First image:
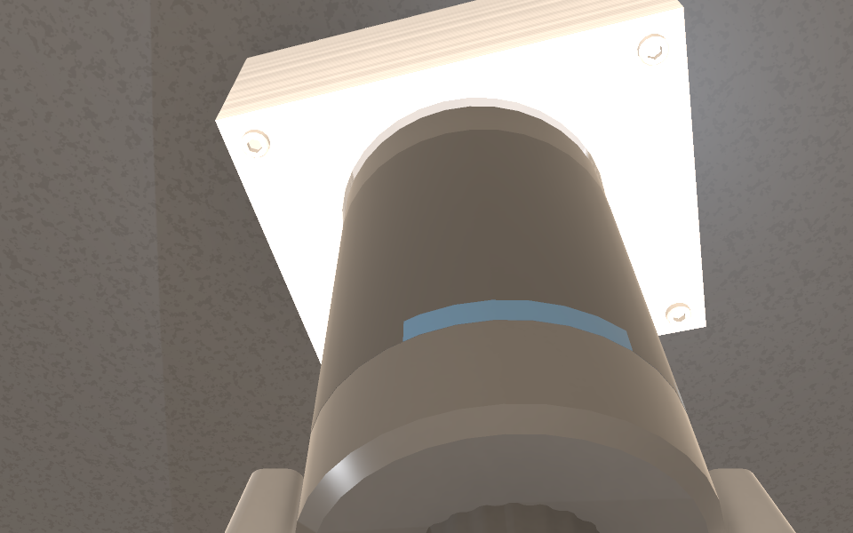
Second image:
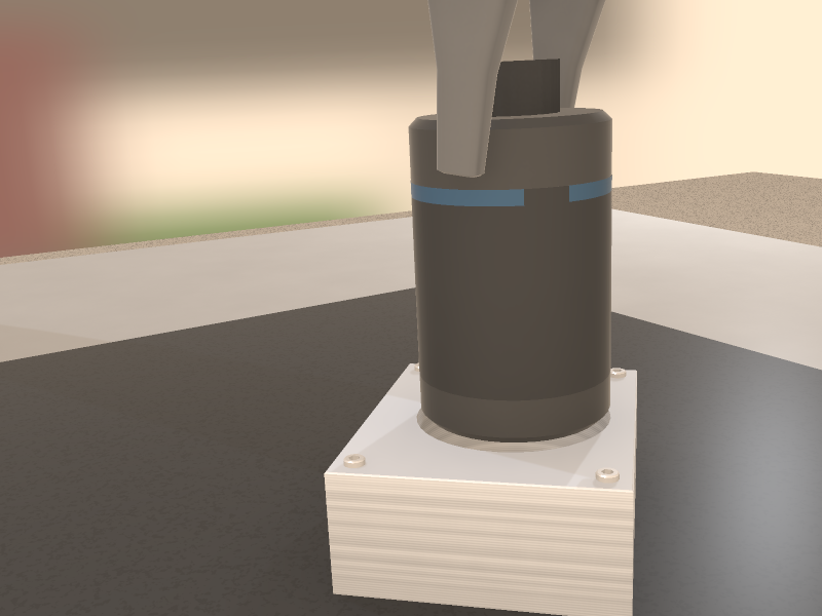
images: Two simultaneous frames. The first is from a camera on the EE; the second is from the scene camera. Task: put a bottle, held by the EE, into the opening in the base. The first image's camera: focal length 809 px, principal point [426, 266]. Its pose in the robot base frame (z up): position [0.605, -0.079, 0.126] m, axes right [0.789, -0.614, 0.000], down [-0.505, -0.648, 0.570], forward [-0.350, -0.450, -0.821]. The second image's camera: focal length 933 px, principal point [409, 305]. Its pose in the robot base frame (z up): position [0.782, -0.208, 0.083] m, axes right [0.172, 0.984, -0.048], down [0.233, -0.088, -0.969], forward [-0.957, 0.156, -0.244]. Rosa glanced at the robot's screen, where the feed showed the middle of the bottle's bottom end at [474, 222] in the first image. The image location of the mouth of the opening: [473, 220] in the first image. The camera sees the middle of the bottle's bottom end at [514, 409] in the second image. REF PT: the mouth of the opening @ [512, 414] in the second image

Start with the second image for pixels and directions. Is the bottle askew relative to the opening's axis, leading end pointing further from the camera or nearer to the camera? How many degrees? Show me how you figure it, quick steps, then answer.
Leading end at [514, 409]
50 mm back along its center line: [510, 215]
If it were straight, that would be at [510, 215]
The difference has a component of 0.1 px nearer to the camera
At about 0.64 px/mm, that's 0.1 / 0.64 = 0.2 mm
Its rear end leans asin(0.2 / 50) = 0° that way
So: 0 degrees
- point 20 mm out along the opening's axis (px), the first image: [479, 283]
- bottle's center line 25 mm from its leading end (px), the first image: [482, 303]
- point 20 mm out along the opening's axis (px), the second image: [510, 339]
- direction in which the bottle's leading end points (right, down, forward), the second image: [0.05, 0.97, 0.25]
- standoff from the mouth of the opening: 1.4 mm
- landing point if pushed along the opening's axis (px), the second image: [514, 414]
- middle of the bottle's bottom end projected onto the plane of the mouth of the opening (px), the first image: [473, 217]

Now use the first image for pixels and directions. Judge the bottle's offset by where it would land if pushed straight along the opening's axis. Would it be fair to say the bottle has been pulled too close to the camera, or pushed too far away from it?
pulled

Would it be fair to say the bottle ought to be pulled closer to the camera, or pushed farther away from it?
pushed
